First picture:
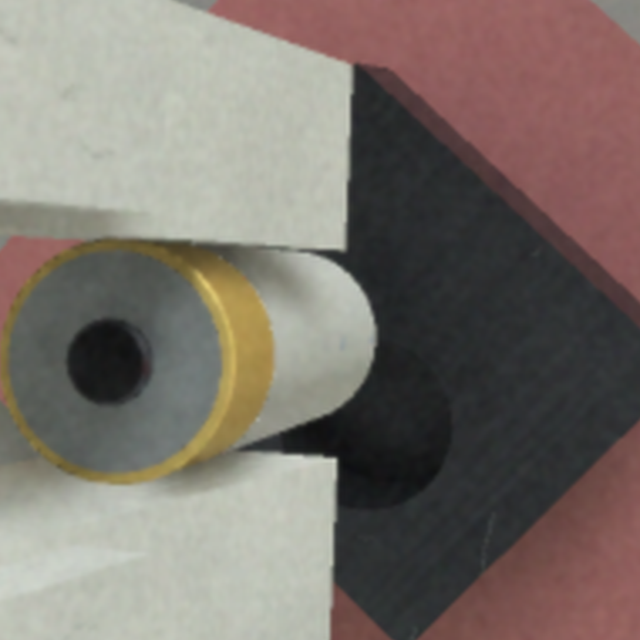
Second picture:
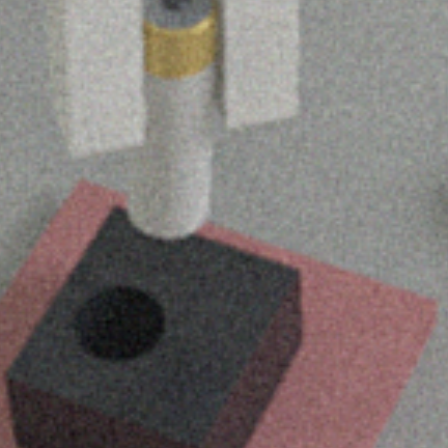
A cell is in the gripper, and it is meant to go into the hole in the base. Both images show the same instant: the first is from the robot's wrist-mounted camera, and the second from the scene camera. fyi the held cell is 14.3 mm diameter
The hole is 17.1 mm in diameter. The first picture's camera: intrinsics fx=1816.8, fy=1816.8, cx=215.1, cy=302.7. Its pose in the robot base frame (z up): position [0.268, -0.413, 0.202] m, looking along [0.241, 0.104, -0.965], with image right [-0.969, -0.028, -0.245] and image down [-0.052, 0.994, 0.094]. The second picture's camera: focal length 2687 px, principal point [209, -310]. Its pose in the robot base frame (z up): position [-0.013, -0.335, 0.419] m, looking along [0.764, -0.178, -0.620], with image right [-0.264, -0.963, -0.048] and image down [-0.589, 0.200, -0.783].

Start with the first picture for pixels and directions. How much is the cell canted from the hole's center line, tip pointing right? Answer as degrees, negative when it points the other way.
0

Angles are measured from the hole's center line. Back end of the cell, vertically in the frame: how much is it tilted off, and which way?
5°, up

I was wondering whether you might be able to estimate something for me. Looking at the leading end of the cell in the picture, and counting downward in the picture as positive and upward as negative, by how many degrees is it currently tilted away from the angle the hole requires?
+5°

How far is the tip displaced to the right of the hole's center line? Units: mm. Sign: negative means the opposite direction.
-2.1

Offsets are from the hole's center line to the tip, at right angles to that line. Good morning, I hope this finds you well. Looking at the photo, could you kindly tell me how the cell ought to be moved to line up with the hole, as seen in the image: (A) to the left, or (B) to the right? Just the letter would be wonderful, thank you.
B

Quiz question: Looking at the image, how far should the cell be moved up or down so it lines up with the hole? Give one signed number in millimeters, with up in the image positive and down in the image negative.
-11.3 mm

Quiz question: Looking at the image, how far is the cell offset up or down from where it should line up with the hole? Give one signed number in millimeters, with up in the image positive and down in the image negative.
+11.3 mm
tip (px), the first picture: [292, 336]
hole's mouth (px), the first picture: [364, 424]
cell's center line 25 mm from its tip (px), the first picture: [219, 346]
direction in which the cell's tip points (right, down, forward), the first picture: [0.25, -0.01, 0.97]
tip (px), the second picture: [168, 208]
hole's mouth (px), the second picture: [119, 323]
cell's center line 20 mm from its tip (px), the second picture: [170, 129]
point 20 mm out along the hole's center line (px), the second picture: [111, 251]
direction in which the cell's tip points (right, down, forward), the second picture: [-0.03, 0.80, 0.60]
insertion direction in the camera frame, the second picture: [0.05, 0.78, 0.62]
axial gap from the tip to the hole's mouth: 24.8 mm
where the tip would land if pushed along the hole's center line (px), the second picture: [175, 298]
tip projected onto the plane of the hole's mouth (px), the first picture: [344, 307]
